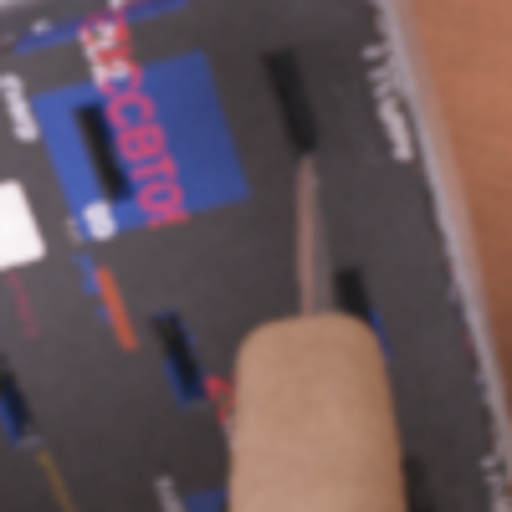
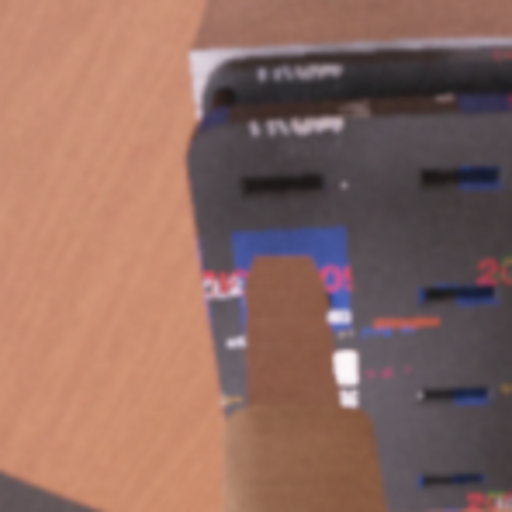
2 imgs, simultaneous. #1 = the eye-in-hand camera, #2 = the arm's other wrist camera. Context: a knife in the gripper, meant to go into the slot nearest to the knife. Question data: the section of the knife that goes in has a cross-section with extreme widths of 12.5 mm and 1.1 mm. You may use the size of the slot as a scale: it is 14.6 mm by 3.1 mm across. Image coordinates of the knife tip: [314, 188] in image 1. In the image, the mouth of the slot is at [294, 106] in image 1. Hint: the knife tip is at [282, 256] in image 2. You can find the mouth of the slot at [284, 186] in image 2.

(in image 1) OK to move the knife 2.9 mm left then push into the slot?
Not yet. Swing the knife's rear end 4.5° closer to the camera, pivoting on its tip. Turn it 6.1° counterclockwise, as seen from its rear end. Then make that move, and guide it straight in.

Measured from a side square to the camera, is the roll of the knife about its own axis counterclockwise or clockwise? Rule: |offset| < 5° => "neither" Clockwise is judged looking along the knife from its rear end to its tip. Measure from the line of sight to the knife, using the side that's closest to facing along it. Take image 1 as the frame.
counterclockwise
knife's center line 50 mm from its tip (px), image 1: [320, 451]
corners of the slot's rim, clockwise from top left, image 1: [267, 59], [290, 53], [320, 152], [298, 158]
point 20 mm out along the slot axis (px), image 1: [291, 162]
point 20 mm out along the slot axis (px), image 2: [280, 244]
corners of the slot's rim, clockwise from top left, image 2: [244, 181], [323, 177], [324, 191], [246, 195]
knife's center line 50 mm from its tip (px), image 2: [301, 481]
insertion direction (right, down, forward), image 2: [0.01, -0.61, 0.79]
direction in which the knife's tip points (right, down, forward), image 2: [-0.08, -0.61, 0.79]
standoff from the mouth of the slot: 27.8 mm
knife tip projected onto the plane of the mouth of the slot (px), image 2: [288, 173]
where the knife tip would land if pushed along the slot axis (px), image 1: [315, 107]

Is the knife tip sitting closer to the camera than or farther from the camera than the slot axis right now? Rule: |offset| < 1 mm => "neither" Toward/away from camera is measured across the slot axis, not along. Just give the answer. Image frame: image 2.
closer

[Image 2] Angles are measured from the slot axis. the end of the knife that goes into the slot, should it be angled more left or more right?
right

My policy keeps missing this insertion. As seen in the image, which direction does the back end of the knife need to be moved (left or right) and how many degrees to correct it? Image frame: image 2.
Left, 4.6 degrees
